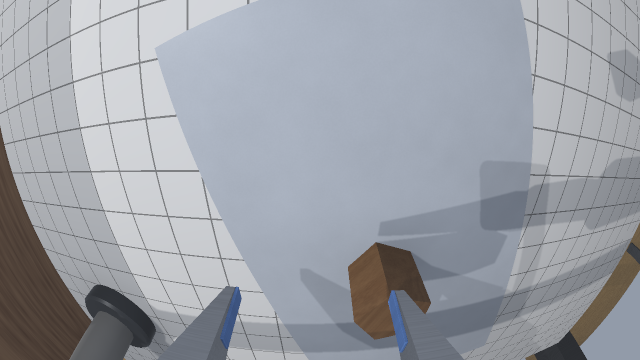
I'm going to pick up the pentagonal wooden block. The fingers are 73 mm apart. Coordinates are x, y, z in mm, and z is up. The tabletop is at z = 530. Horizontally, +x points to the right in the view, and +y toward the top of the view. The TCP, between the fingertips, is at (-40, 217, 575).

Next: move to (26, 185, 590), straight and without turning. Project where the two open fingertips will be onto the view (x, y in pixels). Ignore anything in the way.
(371, 350) and (485, 332)

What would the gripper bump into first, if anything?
Nothing
